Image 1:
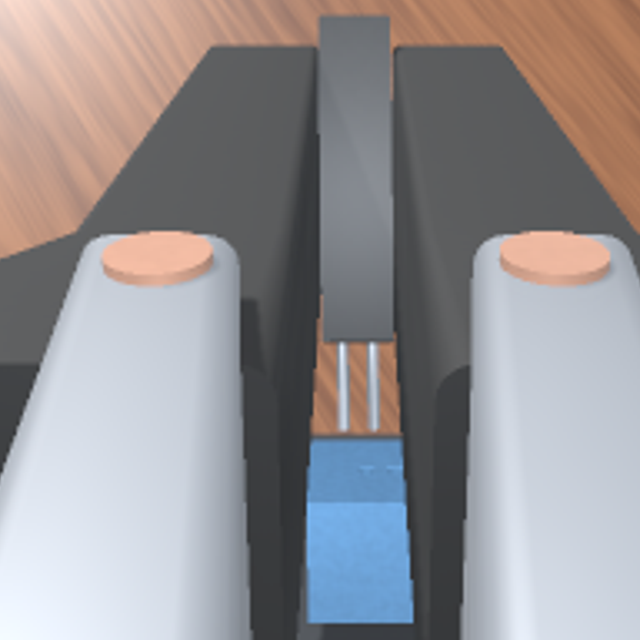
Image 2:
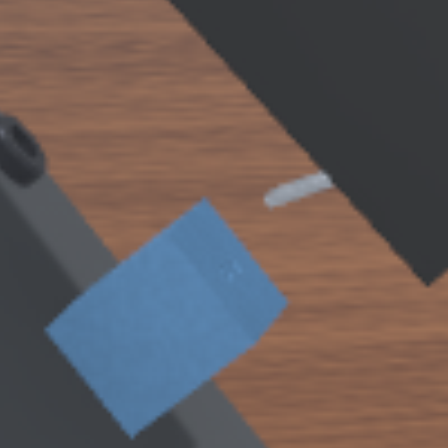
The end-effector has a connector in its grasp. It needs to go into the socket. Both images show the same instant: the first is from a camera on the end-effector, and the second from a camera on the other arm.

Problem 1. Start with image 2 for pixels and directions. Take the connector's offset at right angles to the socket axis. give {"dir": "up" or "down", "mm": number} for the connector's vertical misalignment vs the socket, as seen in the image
{"dir": "up", "mm": 2}

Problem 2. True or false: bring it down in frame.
True

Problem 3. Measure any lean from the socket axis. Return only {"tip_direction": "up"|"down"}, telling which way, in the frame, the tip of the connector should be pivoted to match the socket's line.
{"tip_direction": "down"}

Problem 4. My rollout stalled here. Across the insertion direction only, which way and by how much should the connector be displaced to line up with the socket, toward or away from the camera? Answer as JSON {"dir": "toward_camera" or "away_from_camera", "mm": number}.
{"dir": "toward_camera", "mm": 2}

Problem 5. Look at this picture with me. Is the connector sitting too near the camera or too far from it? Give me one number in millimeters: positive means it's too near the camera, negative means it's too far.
-2 mm
